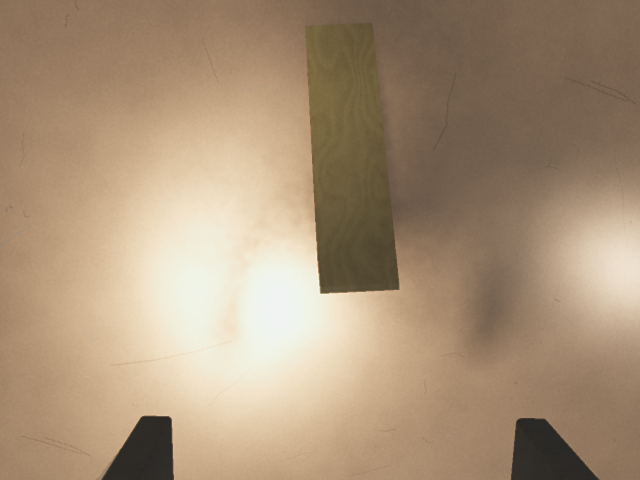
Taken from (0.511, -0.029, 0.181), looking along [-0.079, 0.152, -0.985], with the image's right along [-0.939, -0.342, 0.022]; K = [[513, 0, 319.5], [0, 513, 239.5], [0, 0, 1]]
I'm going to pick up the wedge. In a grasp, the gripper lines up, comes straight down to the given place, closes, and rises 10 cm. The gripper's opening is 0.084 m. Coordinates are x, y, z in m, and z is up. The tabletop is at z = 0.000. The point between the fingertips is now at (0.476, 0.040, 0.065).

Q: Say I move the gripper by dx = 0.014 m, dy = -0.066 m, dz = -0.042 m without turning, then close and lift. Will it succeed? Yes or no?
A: Yes

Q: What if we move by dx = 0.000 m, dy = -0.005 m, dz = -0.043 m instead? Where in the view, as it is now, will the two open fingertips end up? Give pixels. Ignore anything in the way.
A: (212, 372) and (467, 374)
